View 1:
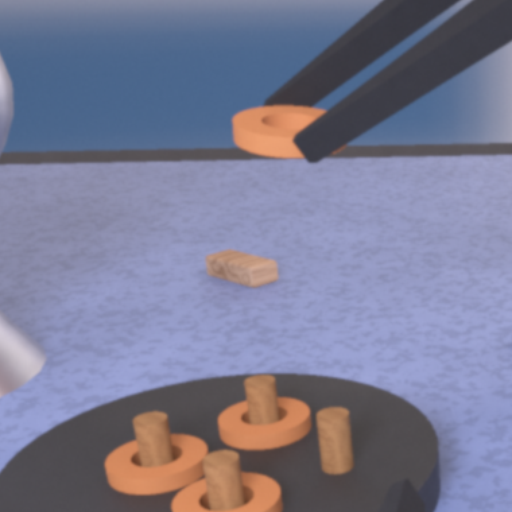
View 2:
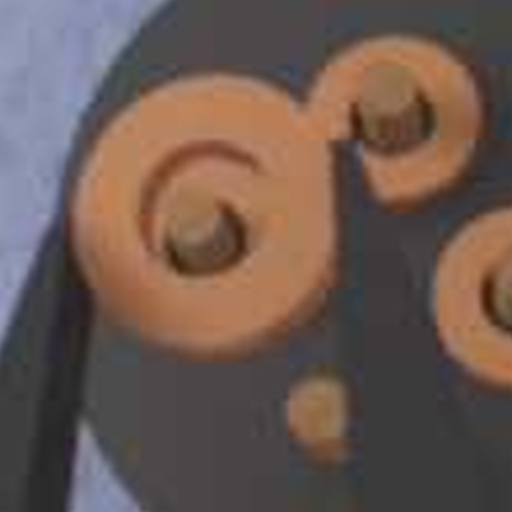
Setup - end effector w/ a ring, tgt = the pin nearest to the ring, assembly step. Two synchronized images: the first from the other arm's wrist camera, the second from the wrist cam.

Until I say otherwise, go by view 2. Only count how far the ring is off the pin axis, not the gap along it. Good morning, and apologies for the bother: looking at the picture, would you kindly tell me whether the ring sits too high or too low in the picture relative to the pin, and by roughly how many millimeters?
Too high, by 4 mm
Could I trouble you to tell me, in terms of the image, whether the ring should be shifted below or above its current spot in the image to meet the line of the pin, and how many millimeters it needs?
Below, 4 mm
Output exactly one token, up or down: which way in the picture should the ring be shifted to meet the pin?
down
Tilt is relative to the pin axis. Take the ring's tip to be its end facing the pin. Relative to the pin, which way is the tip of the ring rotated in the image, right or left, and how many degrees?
Right, 8 degrees
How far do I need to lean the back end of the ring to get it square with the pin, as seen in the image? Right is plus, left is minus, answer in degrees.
8°
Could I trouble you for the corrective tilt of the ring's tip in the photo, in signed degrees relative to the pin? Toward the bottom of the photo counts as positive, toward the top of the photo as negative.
+3°
